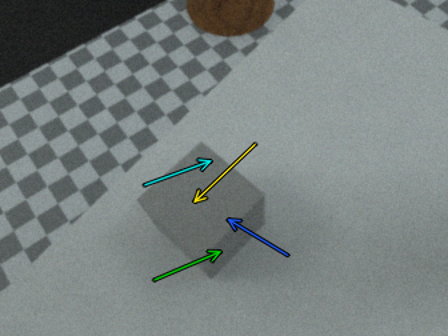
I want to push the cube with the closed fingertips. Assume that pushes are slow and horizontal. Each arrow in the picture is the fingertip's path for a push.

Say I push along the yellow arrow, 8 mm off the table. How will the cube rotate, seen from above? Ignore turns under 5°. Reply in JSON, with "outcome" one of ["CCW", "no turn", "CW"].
{"outcome": "CCW"}
